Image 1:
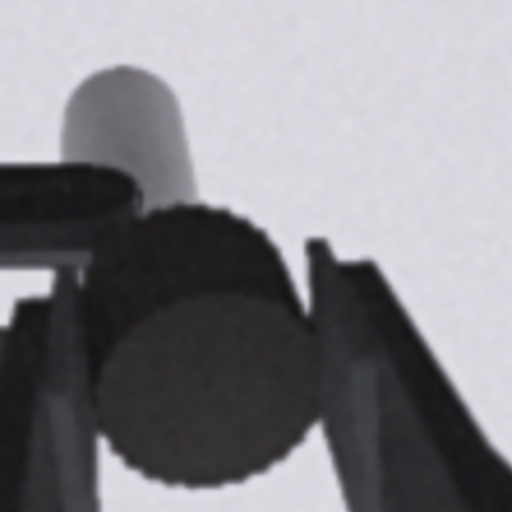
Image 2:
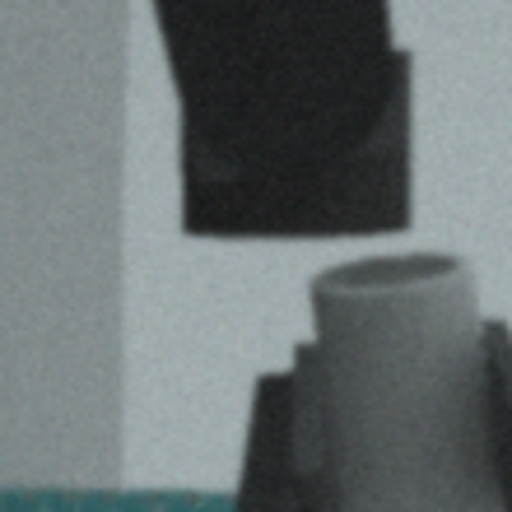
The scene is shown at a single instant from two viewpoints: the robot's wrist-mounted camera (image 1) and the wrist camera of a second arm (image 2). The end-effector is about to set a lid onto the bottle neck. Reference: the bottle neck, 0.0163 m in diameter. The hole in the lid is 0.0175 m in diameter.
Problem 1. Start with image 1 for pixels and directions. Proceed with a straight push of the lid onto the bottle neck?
Not yet. Tilt the lid's back end 5° left and 7° towards the camera, pivoting on its leading end. Shift the lid 0.53 cm left and 0.84 cm away from the camera. Then slide it straight on.
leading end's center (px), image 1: (183, 299)
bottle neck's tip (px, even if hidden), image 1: (140, 357)
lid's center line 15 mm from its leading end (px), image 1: (208, 380)
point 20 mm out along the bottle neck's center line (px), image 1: (148, 450)
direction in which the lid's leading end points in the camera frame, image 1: [-0.20, -0.55, 0.81]
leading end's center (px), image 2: (296, 229)
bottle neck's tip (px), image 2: (391, 270)
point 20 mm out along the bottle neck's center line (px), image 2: (366, 64)
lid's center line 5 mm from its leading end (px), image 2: (295, 178)
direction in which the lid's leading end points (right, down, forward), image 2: [0.00, 0.98, 0.21]
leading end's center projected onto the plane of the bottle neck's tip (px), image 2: (302, 271)
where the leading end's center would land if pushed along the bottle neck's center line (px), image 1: (181, 282)
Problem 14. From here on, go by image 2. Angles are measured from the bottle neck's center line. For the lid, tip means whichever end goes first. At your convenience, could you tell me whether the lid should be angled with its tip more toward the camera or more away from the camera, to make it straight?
Away
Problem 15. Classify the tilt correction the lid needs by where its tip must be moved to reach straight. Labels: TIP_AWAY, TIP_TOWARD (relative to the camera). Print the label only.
TIP_AWAY
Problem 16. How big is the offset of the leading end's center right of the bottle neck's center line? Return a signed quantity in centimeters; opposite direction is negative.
-0.87
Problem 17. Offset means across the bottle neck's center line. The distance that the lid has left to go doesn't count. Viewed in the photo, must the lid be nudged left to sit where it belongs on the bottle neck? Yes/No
No
